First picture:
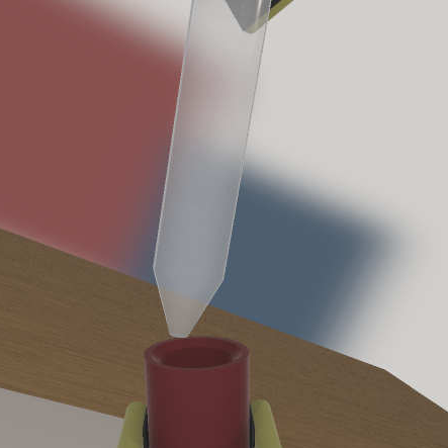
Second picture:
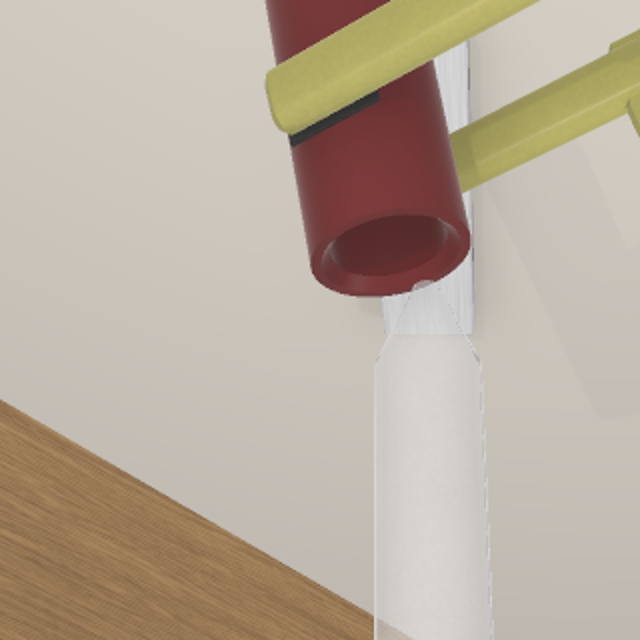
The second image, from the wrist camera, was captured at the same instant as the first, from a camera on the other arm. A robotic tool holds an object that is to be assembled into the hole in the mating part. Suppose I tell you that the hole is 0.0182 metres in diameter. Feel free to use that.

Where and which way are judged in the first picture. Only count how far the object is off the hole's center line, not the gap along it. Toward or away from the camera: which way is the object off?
Toward the camera

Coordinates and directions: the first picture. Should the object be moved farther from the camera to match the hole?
Yes

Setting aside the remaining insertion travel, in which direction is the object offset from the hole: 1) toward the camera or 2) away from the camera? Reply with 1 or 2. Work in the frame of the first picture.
1

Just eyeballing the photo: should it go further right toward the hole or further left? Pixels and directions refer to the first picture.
It should go further right.

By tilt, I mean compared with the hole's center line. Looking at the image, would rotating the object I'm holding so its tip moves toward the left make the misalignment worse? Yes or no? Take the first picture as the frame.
Yes

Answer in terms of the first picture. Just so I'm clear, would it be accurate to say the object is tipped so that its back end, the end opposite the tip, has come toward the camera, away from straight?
No

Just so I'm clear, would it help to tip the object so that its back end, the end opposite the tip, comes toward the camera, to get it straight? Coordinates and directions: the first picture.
Yes

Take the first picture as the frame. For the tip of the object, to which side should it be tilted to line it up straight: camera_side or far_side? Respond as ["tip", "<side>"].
["tip", "far_side"]
